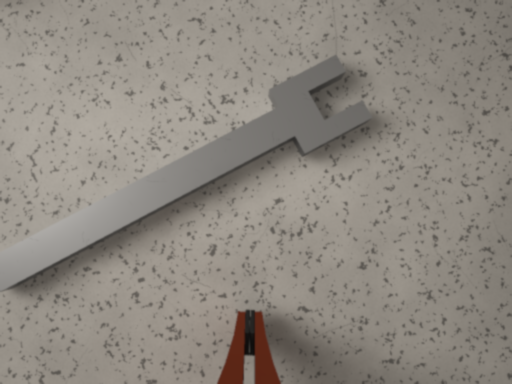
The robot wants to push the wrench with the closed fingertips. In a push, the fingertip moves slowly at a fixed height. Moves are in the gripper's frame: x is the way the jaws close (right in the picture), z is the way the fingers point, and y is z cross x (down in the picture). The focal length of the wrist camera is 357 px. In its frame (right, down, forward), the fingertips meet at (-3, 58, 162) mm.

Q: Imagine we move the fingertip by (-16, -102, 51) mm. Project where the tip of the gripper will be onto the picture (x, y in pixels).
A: (220, 76)

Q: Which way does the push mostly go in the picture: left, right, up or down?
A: up

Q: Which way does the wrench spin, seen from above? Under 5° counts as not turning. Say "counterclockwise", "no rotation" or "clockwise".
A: counterclockwise
